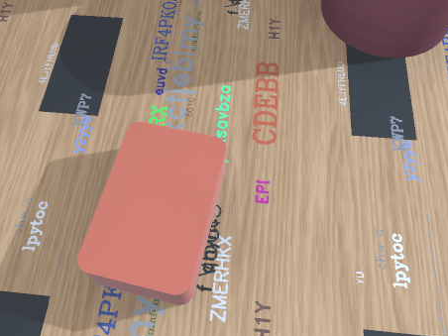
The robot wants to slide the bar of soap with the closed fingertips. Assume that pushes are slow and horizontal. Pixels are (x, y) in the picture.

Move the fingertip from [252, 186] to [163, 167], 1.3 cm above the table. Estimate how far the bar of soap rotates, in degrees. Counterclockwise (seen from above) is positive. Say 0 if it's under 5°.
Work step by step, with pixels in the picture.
In the picture, it goes mostly left.
The center of mass is at [159, 208].
The push's line passes above the center of mass.
Pushing left, above the center of mass, turns it counterclockwise.
Answer: 40
